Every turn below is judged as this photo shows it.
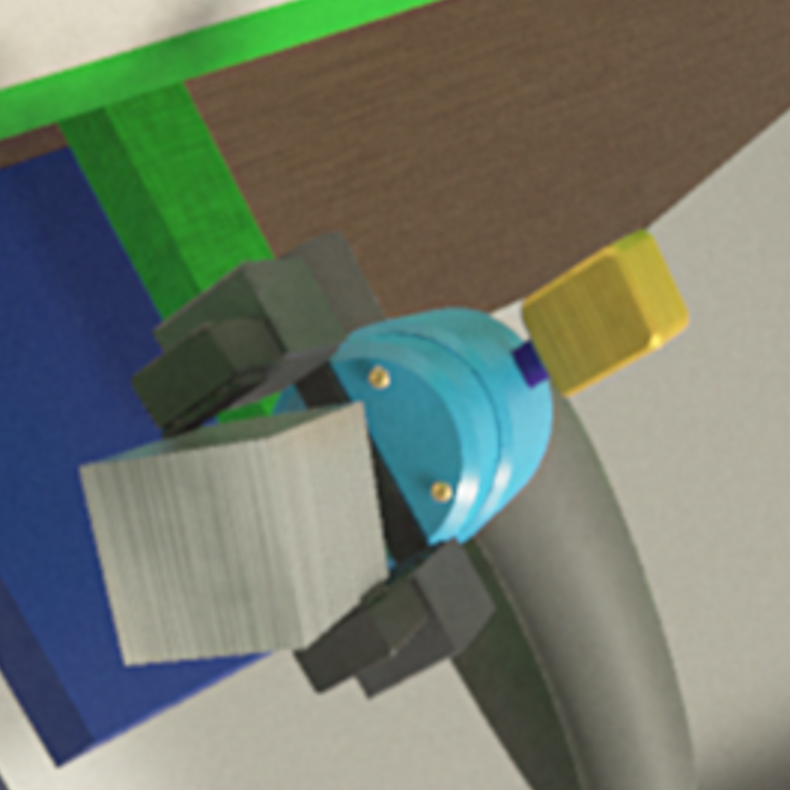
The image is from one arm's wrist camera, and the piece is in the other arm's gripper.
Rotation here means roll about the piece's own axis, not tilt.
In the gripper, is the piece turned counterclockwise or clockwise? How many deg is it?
Clockwise, 22°
